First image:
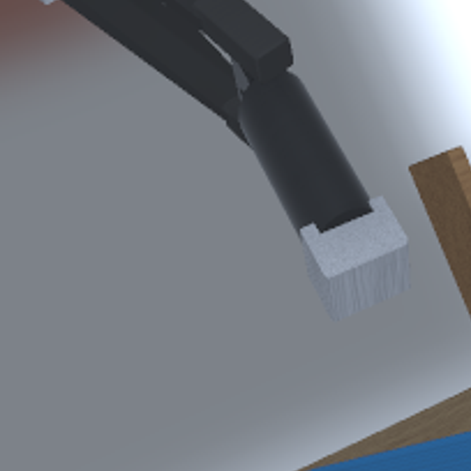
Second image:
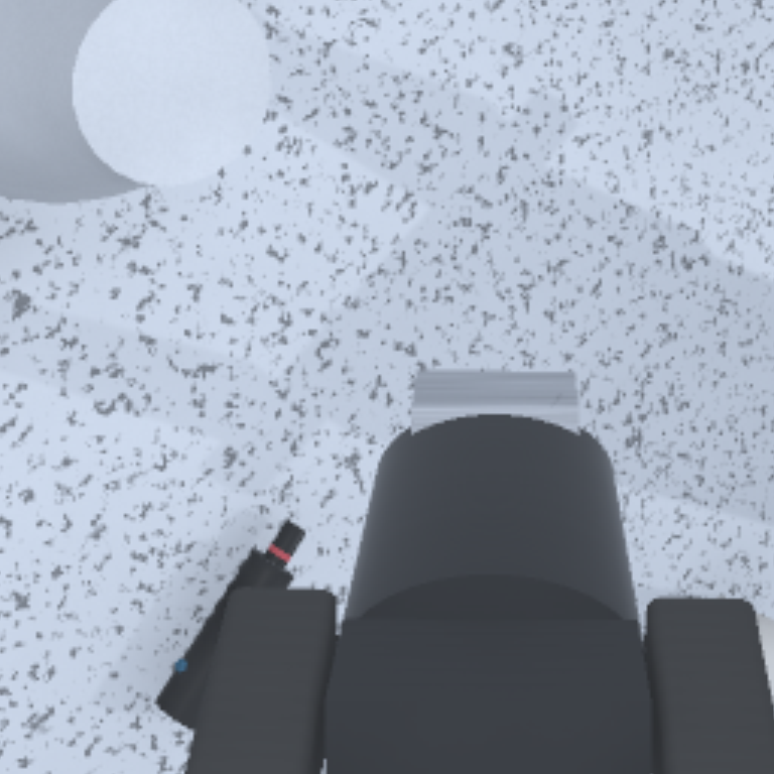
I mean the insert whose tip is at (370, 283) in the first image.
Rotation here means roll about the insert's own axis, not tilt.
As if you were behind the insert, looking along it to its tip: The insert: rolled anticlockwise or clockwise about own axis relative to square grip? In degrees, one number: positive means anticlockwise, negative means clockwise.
1
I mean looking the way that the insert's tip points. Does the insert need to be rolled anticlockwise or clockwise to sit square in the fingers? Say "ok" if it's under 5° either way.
ok
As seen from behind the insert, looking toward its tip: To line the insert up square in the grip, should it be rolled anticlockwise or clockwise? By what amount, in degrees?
clockwise, 1°
